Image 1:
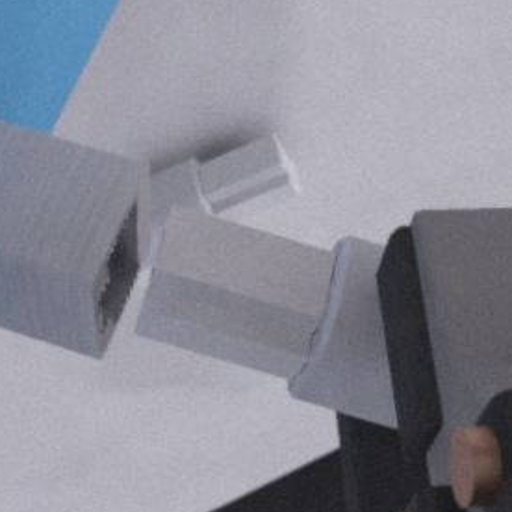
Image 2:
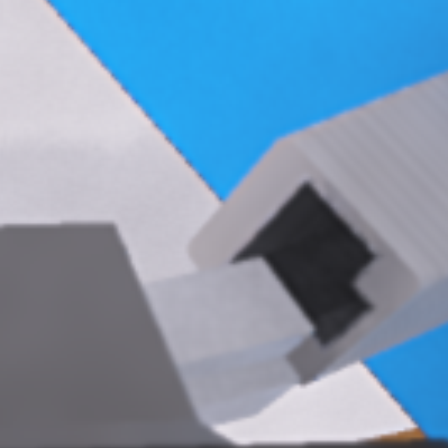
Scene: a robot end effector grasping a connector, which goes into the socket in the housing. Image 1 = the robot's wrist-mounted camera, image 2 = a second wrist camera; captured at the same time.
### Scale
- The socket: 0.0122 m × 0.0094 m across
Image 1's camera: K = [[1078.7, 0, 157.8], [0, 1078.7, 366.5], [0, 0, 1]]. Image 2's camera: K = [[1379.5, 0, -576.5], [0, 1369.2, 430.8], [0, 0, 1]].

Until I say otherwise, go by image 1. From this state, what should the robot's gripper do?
Swing the connector's back end 10° to the near side, pivoting on its tip. Move the connector 5.0 mm to the far side. Then guide it straight in.
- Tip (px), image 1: [152, 268]
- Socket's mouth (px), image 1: [123, 265]
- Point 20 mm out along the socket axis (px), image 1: [328, 329]
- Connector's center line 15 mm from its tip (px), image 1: [313, 316]
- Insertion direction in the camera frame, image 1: [-0.94, -0.31, 0.16]
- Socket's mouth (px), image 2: [292, 265]
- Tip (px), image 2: [238, 337]
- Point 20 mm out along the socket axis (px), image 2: [66, 361]
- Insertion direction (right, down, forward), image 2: [0.91, -0.36, 0.18]
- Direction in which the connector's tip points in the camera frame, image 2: [0.94, -0.21, 0.27]
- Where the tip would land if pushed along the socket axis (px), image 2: [277, 320]
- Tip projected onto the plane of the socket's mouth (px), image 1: [113, 256]
